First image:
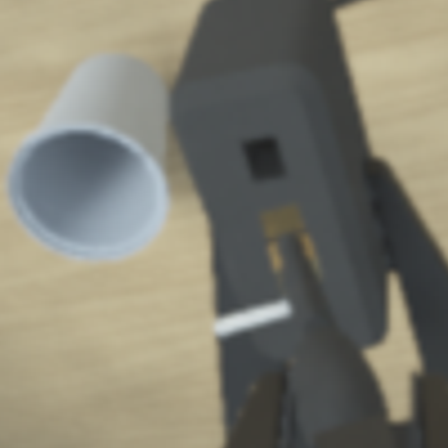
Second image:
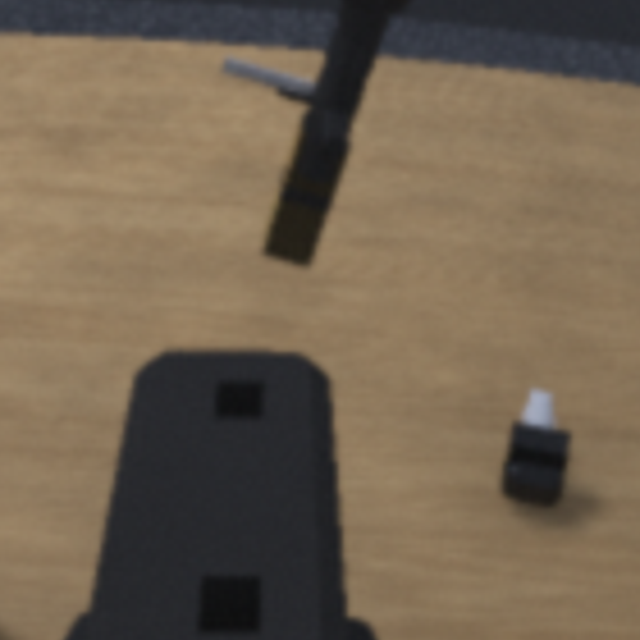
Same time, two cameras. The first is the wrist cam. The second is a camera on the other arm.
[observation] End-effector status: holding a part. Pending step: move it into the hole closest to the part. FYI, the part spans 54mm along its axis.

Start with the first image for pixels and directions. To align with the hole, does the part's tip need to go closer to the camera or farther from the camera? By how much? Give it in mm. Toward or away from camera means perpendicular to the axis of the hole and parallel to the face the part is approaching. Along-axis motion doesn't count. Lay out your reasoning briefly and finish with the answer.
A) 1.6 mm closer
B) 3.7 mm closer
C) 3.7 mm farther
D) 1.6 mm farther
The first image: tip at (283, 229), hole at (264, 159)
The second image: tip at (286, 248), hole at (239, 399)
Let g be the gap along the axis, d the offset away from the first image's camera, and s the offset to the right in the first image
s ≈ 3.5 mm
In the first image it looks 7.3 mm out along the axis: 0.56 g + 0.83 d - 0.02 s = 7.3
In the second image it looks 13.1 mm out along the axis: 0.84 g - 0.5 d - 0.22 s = 13.1
Solving: g = 15.6 mm, d = -1.6 mm
Answer: D
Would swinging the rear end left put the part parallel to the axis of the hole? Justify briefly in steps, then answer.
Tip at (283, 229)
30 mm back along its center line: (340, 402)
If it were straight, that would be at (258, 426)
The difference has a component of 76.8 px right
At about 11.11 px/mm, that's 76.8 / 11.11 = 6.9 mm
Its rear end leans asin(6.9 / 30) = 13° that way, so its tip points left
Answer: Yes
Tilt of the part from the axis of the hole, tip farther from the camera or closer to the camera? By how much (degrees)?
7° farther
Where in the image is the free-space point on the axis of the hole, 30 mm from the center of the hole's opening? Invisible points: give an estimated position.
(236, 320)
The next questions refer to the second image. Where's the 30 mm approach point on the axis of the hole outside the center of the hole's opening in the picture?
(244, 88)
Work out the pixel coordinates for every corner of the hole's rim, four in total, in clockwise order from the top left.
(216, 381), (264, 382), (263, 418), (213, 417)
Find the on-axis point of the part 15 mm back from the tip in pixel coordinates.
(339, 88)
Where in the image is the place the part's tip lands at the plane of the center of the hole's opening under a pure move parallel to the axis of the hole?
(280, 399)
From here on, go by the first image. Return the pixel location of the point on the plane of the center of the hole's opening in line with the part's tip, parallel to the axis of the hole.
(293, 153)
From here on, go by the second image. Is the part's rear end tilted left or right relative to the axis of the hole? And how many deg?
15° right
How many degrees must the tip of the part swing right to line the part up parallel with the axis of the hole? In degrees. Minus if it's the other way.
15
